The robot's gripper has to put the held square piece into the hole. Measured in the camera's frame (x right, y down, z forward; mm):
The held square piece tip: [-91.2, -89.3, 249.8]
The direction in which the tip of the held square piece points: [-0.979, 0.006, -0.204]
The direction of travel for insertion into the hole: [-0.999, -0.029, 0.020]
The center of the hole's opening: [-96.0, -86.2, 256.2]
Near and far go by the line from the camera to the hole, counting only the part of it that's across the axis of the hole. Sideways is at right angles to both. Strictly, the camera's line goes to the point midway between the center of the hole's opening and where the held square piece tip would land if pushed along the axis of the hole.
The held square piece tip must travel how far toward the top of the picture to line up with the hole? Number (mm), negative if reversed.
-5.1

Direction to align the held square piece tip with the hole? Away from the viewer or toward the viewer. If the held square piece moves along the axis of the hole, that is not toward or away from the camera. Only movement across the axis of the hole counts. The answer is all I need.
away

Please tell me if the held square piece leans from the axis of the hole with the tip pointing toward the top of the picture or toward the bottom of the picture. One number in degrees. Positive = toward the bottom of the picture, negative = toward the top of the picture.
-2

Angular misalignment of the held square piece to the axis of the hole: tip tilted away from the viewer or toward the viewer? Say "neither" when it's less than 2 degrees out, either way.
toward
